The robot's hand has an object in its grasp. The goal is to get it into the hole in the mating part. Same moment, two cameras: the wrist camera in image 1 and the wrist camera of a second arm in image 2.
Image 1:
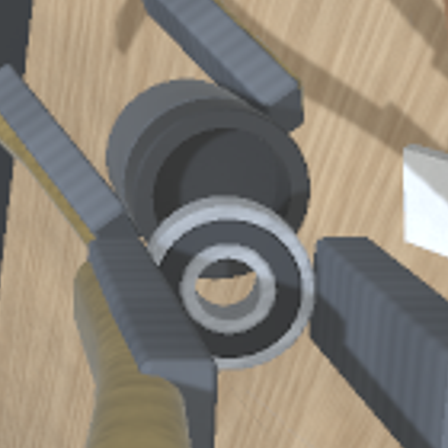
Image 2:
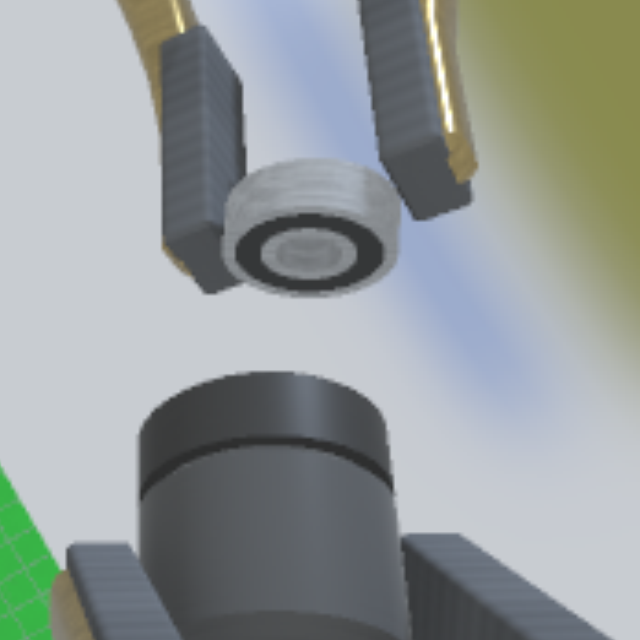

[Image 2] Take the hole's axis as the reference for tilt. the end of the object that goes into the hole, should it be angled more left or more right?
right
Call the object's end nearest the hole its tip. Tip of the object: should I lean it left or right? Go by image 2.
Right.
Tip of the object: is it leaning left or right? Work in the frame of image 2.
Left.
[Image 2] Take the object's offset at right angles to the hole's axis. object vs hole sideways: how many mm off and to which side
6 mm, right
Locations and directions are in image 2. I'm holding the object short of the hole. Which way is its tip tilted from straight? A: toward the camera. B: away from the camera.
B
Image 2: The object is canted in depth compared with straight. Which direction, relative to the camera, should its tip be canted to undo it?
Toward the camera
